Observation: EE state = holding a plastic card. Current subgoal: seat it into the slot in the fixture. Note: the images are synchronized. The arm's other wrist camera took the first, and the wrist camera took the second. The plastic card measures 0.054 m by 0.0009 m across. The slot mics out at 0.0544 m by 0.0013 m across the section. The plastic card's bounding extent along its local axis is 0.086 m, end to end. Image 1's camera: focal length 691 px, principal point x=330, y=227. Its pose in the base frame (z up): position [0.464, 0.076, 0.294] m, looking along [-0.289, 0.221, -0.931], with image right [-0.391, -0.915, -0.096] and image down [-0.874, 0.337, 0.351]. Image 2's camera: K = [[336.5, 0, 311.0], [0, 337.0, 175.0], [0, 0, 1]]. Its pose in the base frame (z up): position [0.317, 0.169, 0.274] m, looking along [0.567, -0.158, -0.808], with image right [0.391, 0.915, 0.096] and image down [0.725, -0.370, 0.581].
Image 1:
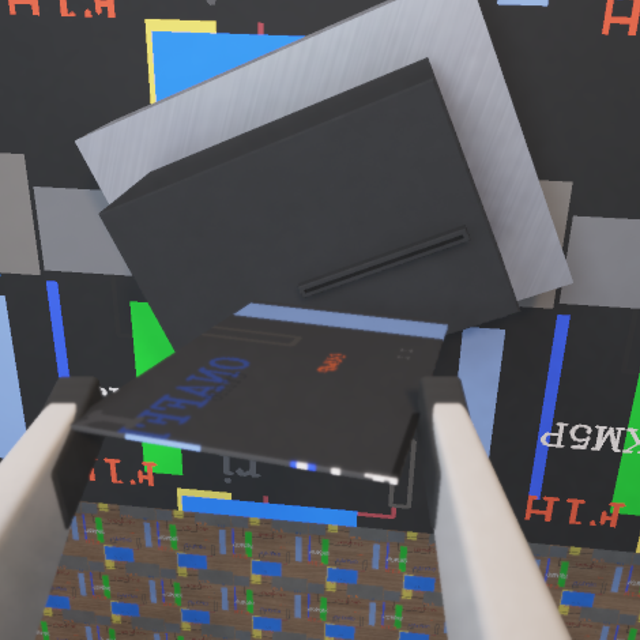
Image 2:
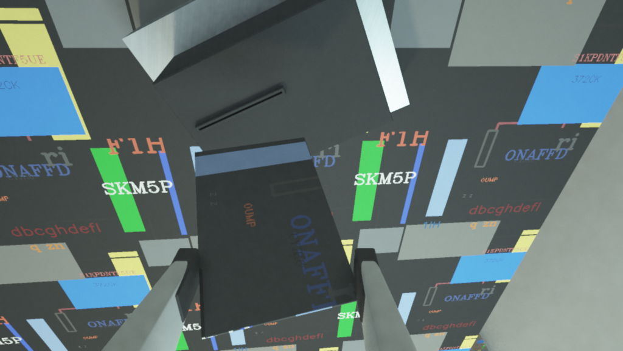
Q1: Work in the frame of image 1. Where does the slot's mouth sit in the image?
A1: x=381, y=264

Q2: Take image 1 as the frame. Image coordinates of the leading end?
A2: x=348, y=312

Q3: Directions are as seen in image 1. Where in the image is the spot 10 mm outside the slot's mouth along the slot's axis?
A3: x=380, y=278

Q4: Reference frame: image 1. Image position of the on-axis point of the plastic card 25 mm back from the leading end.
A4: x=324, y=338

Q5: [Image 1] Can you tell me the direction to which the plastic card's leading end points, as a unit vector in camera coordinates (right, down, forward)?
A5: [0.25, -0.13, 0.96]

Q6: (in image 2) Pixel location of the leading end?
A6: x=251, y=144

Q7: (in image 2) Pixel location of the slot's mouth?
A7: x=239, y=111

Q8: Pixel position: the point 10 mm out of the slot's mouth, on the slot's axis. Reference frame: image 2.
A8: x=238, y=119

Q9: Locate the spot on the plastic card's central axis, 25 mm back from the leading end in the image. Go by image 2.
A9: x=258, y=182

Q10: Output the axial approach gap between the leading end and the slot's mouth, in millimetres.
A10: 36.2

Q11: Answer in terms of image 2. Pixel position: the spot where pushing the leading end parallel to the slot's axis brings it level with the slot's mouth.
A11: x=254, y=113

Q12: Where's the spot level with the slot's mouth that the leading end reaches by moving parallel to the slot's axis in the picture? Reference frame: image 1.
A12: x=356, y=259

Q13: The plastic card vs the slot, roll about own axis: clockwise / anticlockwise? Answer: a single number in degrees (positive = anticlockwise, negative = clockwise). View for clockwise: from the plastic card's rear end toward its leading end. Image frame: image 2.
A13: -23

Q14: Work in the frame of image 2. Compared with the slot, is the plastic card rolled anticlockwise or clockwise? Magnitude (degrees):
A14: 23° clockwise

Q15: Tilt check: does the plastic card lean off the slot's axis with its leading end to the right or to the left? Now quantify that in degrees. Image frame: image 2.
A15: 12° left

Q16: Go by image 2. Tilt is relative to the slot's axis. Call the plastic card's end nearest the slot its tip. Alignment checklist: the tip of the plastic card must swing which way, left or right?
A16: right

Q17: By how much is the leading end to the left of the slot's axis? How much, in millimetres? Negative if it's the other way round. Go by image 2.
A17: -8.3

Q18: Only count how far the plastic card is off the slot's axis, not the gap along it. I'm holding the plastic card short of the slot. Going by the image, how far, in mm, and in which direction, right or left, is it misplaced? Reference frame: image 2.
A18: 8.3 mm, right

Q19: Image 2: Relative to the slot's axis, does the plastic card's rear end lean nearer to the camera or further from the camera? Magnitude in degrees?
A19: 10° further

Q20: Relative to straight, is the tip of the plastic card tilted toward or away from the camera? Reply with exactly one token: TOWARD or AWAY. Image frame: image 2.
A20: TOWARD
